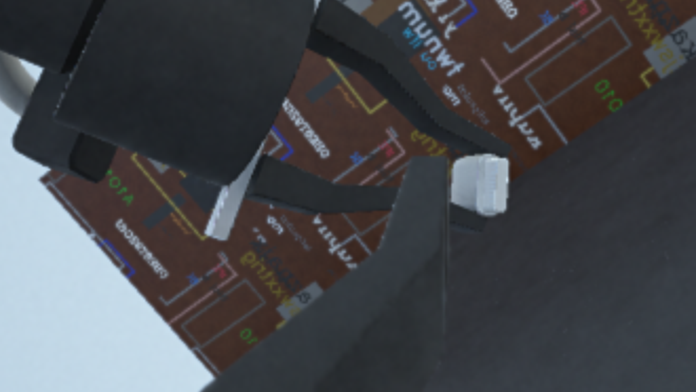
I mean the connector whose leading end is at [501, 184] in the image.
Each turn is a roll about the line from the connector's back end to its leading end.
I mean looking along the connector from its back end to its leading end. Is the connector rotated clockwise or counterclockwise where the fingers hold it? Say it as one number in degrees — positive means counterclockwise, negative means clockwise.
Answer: -17
